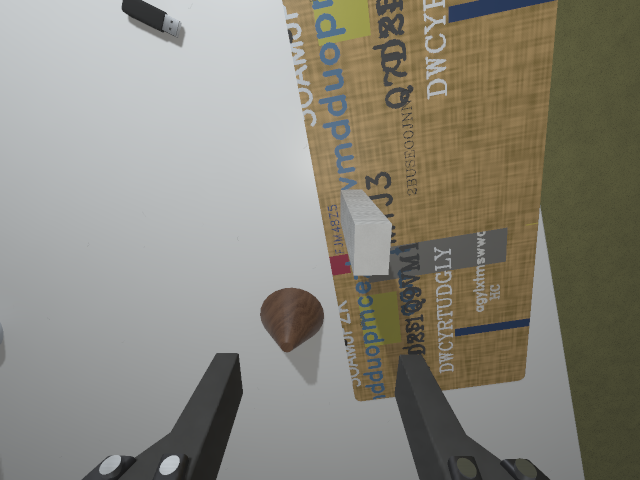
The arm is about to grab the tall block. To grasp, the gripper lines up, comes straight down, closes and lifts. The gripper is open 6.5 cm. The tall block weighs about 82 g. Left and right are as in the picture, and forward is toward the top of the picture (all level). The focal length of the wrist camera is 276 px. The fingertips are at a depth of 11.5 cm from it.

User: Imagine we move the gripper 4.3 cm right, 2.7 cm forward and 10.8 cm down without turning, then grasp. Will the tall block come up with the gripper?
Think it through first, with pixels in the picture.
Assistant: Open fingertips: (333, 233) and (420, 233)
Their height above the table: 8.4 cm
Way in: clear.
The fingers overlap it by 4.1 cm from their tips.
Width at the pads: 2.5 cm
Once gripped, the pads press on it head-on.
Weight: about 82 g
Center of mass: (358, 222), 0.3 cm horizontally from the middle of where it's gripped
The pads can hold that.
Answer: Yes

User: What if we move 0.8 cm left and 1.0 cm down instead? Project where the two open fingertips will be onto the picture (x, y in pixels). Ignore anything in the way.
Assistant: (228, 356) and (372, 358)

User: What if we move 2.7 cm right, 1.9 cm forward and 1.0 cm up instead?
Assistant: (304, 355) and (483, 356)

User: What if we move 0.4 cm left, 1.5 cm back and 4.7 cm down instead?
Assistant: (257, 332) and (366, 333)

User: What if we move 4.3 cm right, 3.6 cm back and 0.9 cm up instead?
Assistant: (342, 457) and (494, 459)

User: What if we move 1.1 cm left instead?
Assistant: (215, 374) and (371, 375)

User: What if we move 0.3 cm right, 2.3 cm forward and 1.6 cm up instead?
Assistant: (230, 359) and (423, 360)
